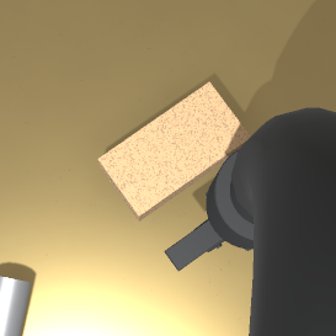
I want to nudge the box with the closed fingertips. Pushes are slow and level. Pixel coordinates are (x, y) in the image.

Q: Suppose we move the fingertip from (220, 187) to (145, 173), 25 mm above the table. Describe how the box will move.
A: It slides, and turns clockwise by about 25° (seen from above).

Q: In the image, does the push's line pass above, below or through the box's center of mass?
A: Below it

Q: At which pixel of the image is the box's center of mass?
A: (173, 152)
